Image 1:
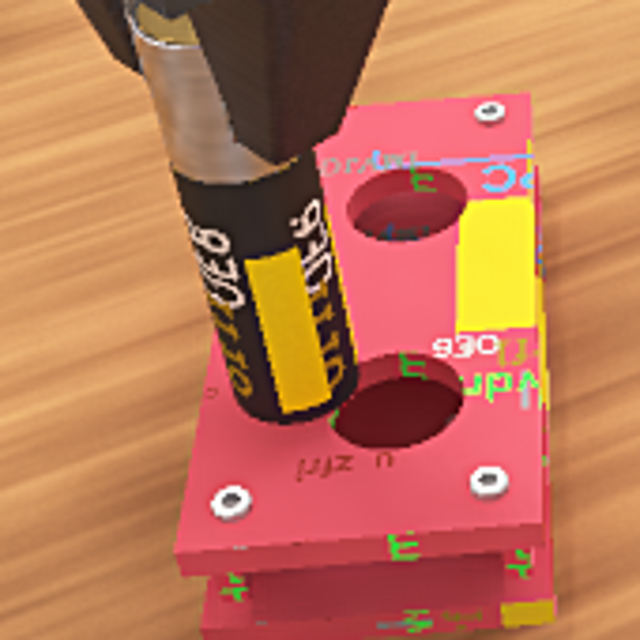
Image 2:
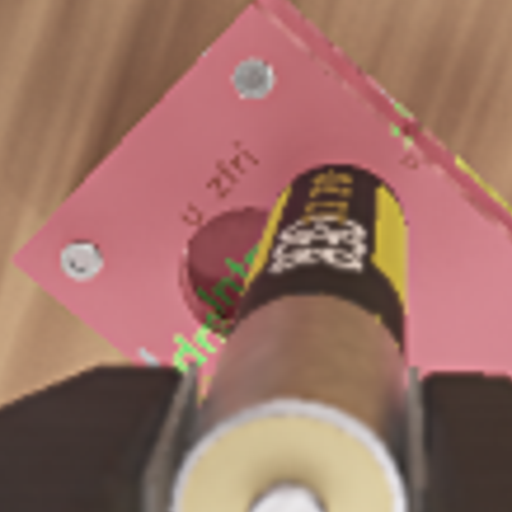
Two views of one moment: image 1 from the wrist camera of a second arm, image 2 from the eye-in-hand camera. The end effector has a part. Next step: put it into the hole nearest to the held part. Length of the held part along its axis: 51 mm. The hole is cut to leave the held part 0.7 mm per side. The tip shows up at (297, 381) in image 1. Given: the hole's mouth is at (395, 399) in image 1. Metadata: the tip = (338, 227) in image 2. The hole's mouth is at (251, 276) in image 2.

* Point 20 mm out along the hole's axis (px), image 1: (368, 264)
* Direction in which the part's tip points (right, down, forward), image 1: [0.04, 0.76, 0.65]
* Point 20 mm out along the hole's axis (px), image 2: (222, 364)
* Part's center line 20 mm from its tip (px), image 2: (324, 305)
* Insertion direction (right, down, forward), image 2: [-0.04, -0.19, 0.98]
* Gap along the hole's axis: 1.5 mm
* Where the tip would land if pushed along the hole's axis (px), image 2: (339, 222)
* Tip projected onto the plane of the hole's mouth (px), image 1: (300, 391)

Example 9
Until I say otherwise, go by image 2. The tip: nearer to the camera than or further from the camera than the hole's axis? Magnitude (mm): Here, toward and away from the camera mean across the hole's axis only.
Nearer, 8.3 mm

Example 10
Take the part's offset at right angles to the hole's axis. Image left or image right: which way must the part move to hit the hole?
Image left

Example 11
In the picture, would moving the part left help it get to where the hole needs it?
Yes
